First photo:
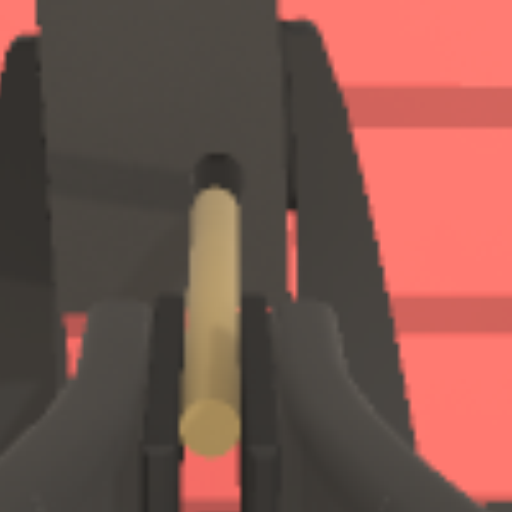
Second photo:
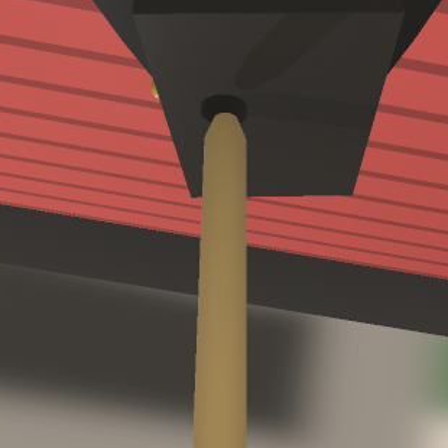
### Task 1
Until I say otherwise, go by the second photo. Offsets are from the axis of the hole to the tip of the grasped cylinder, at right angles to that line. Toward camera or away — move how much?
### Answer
2 mm away from the camera.

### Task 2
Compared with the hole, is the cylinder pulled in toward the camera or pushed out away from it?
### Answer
Pulled in
